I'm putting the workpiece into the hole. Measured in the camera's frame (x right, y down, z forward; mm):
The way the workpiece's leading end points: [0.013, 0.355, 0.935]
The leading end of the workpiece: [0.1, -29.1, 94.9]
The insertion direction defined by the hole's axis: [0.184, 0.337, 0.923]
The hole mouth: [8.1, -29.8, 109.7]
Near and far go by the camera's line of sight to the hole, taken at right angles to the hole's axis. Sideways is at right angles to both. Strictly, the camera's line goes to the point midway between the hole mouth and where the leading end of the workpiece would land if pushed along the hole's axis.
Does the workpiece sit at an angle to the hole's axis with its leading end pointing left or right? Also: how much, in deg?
10° left
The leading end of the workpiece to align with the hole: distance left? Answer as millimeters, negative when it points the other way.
-6.4
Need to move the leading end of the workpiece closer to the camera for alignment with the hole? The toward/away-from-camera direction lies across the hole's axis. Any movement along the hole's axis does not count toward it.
No
